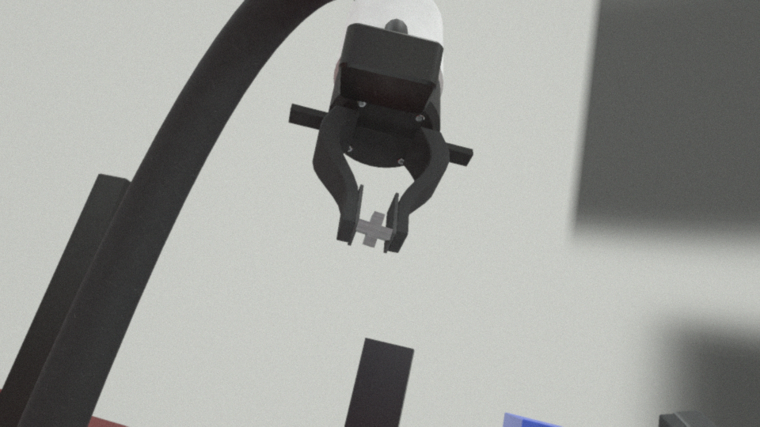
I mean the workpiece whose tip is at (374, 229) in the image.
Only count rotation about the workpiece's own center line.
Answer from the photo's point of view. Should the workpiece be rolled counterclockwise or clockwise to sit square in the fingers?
counterclockwise
